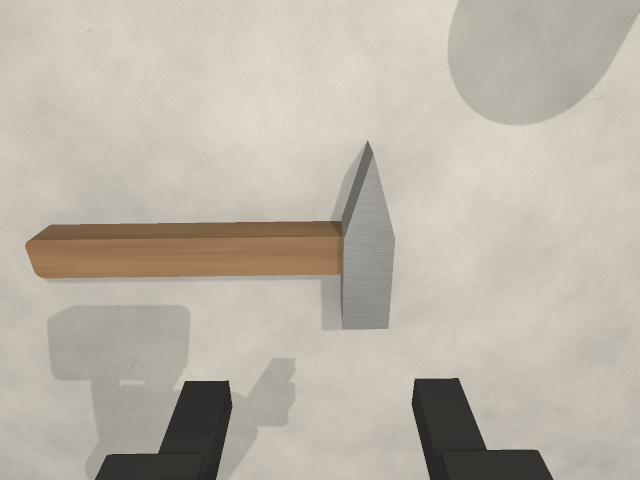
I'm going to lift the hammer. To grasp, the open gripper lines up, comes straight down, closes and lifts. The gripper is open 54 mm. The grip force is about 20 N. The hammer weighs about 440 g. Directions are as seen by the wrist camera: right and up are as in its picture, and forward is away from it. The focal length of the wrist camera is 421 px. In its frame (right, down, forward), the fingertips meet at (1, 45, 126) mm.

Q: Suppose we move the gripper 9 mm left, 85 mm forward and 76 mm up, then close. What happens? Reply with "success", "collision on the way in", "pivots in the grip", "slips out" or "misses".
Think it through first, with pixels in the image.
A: Open fingertips: (249, 178) and (358, 176)
Their height above the table: 10 mm
Way in: a finger hits the hammer at (362, 184).
Answer: collision on the way in
